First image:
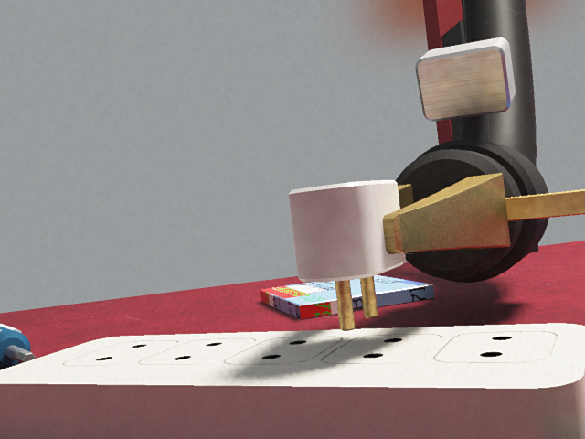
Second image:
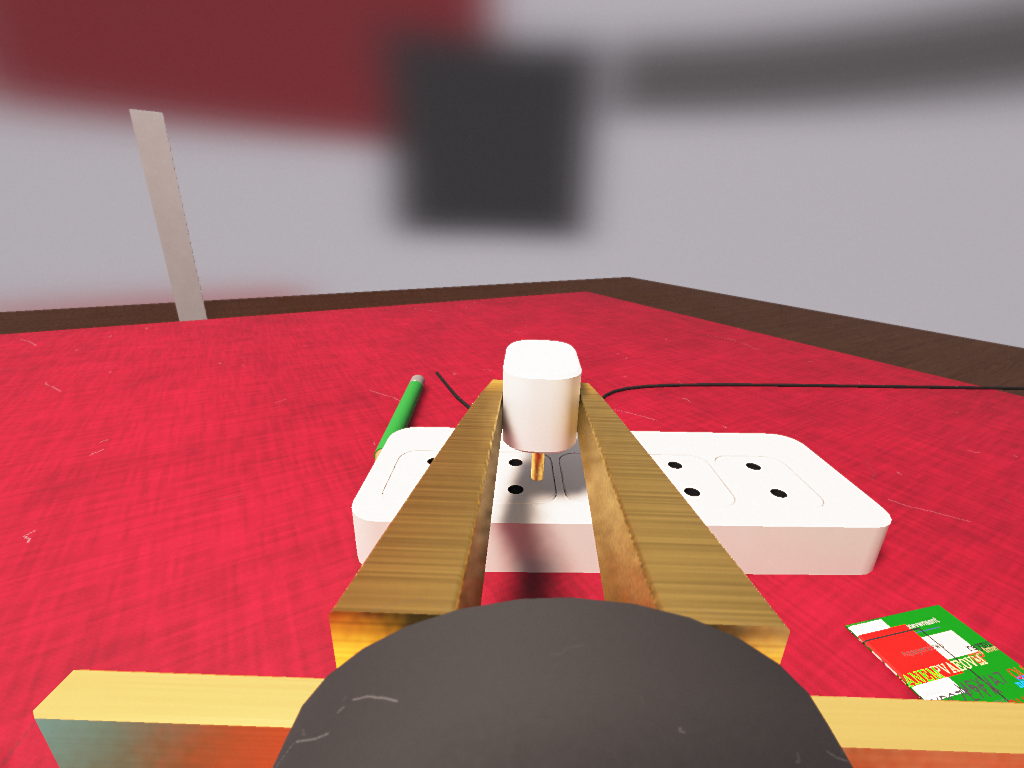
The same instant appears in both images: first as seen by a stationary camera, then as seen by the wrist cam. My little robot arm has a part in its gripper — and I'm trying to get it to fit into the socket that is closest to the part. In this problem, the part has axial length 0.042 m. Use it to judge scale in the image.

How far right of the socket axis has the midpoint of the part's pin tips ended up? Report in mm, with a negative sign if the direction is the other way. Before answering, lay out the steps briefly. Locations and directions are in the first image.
Tip at (360, 323), socket at (383, 347)
Gap along the axis ≈ 6.8 mm
Pushed straight in, it lands at (362, 345)
Its miss has a component of 20.6 px left
Scale that way ≈ 3.39 px/mm
Offset = 20.6 / 3.39 = 6.1 mm
Final answer: -6.1
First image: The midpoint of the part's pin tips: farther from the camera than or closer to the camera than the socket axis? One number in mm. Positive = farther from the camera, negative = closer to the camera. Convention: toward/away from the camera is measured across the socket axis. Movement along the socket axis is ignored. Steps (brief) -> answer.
The first image: tip at (360, 323), socket at (383, 347)
The second image: tip at (536, 464), socket at (515, 475)
Let g be the gap along the axis, d the offset away from the first image's camera, and s the offset to the right in the first image
s ≈ -6.1 mm
In the first image it looks 7.9 mm out along the axis: 0.98 g + 0.21 d = 7.9
In the second image it looks 4.1 mm out along the axis: 0.85 g - 0.49 d - 0.19 s = 4.1
Solving: g = 6.8 mm, d = 5.8 mm
Final answer: 5.8
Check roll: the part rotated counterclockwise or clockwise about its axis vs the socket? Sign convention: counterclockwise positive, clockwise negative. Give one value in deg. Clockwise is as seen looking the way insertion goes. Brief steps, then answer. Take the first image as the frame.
Across its tip, its midline runs from (353, 323) to (366, 323)
Matched to the socket, that would run from (353, 323) to (366, 322)
So it's rolled about 2° clockwise
Final answer: -2
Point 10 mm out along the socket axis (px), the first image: (379, 313)
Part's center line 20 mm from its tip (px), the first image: (352, 257)
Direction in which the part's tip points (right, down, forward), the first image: [0.11, 0.99, 0.01]
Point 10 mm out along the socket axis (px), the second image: (516, 451)
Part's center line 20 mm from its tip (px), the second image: (539, 414)
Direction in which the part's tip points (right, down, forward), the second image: [-0.03, 0.94, 0.35]
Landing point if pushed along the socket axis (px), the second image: (536, 480)
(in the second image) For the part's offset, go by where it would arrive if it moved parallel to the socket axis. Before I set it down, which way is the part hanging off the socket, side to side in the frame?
Right
